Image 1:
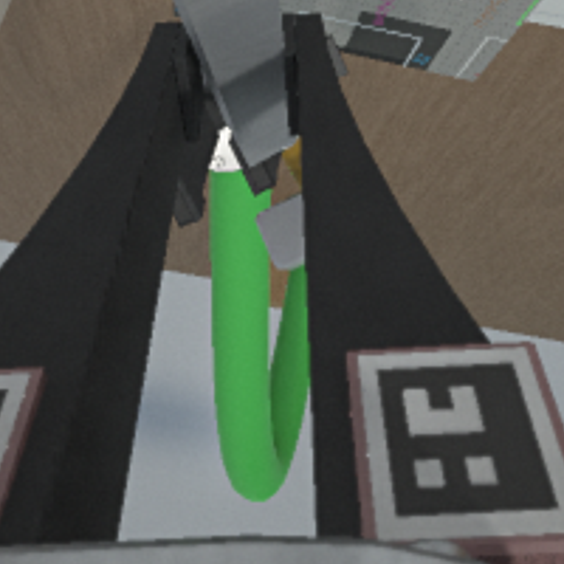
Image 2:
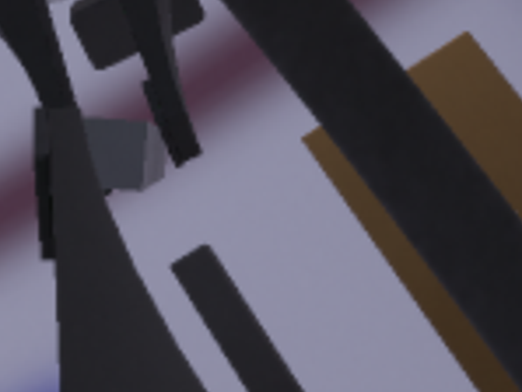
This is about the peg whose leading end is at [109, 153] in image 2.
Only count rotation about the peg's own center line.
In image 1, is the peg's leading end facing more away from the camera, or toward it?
away
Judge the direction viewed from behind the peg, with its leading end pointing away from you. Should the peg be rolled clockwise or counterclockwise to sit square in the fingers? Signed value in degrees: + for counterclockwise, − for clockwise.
-26
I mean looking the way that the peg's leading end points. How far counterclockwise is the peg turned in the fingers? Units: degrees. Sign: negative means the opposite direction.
26
